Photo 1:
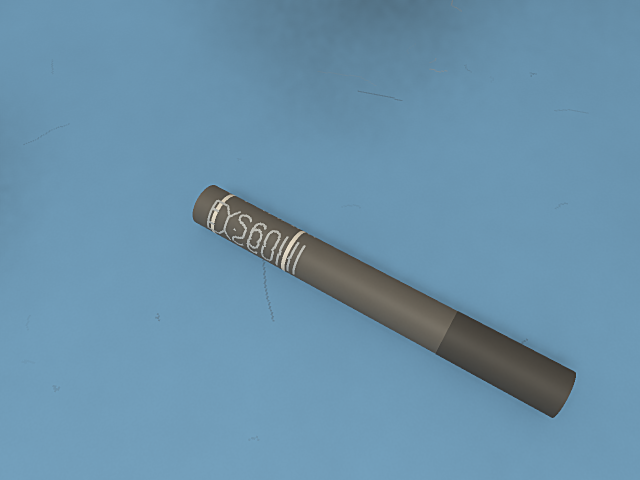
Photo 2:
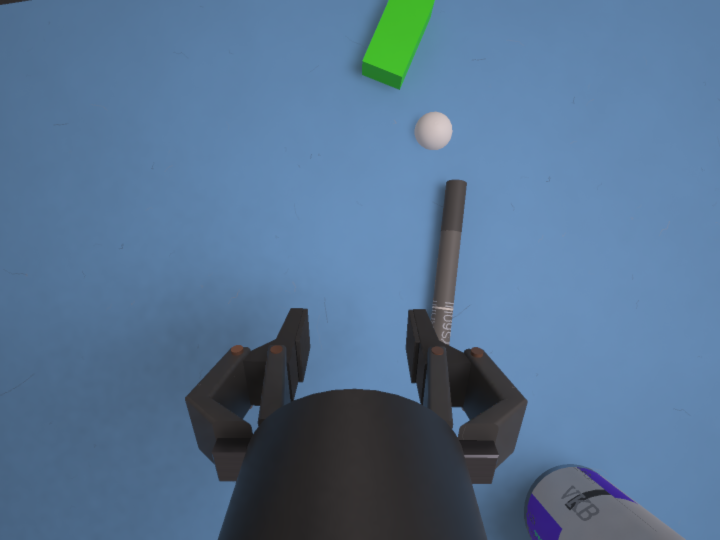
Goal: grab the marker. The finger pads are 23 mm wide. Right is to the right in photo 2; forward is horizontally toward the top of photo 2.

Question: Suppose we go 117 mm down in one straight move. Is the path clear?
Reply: No
